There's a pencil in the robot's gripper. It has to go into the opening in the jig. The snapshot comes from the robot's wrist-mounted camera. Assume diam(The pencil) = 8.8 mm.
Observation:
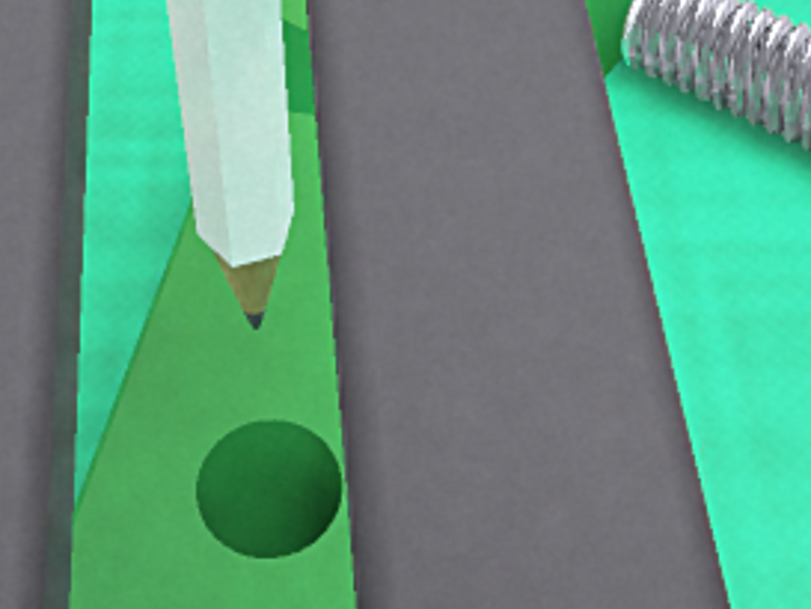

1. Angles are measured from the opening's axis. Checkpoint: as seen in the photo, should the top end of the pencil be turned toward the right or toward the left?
left
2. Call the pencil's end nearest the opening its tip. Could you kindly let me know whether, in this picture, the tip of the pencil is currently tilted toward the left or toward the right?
The tip is tilted toward the left.
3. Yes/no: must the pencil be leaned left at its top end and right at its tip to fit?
yes
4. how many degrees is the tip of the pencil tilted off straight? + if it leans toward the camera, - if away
-8.8°
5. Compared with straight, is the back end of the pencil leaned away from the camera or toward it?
Toward the camera
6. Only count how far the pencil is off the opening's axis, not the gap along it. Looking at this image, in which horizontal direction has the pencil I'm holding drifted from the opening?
To the right.
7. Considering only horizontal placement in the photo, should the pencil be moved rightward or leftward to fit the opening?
It should be moved leftward.
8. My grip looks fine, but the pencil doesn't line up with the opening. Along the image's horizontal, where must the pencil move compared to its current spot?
To the left of it.
